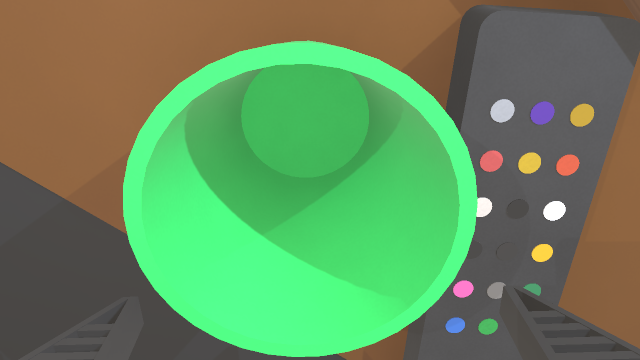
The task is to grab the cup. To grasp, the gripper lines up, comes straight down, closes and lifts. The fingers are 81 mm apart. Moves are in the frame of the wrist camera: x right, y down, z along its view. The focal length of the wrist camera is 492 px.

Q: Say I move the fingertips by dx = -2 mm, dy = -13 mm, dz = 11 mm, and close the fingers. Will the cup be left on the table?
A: No

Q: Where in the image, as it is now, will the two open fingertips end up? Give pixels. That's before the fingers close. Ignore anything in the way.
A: (147, 244) and (475, 234)

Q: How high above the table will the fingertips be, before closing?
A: 53 mm

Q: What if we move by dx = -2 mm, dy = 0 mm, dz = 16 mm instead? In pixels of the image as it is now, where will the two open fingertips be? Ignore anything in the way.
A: (154, 293) and (469, 284)
